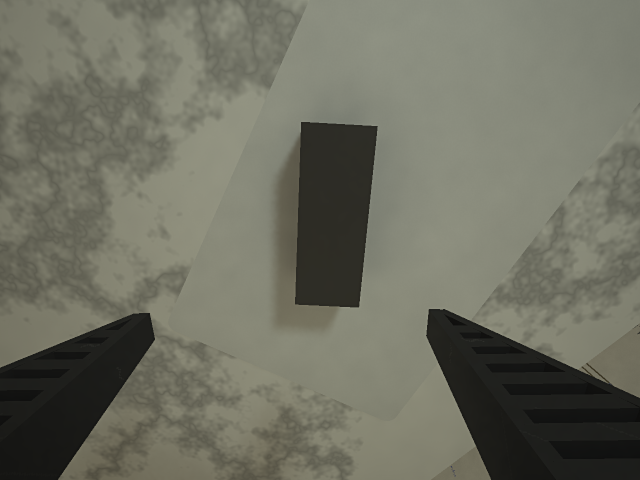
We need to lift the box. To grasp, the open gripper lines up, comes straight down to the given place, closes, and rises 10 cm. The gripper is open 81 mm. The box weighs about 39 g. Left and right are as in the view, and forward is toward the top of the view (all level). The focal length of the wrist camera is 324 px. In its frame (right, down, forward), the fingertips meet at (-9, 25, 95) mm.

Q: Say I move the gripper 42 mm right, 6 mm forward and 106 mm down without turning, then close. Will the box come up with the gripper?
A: No
